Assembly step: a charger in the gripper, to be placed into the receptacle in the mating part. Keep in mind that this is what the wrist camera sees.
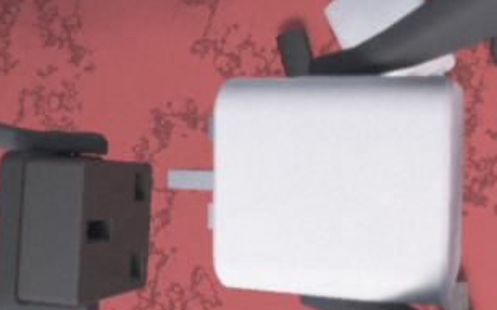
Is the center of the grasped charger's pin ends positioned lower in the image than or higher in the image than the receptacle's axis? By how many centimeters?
1.4 cm higher

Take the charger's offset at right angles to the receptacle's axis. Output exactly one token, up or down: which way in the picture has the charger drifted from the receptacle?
up
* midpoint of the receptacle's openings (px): (118, 228)

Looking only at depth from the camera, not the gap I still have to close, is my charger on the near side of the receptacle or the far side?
It's on the near side.

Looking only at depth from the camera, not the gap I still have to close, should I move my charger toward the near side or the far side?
Toward the far side.
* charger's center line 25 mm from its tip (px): (289, 178)
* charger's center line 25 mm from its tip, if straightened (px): (289, 178)
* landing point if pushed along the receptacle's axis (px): (103, 171)

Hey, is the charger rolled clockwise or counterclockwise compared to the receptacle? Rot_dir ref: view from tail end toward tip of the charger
counterclockwise

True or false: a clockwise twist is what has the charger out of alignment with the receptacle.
False
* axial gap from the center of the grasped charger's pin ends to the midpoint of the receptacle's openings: 2.5 cm
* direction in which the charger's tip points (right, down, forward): [-0.96, -0.02, 0.28]
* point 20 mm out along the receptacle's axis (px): (186, 233)
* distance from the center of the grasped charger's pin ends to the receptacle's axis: 1.7 cm
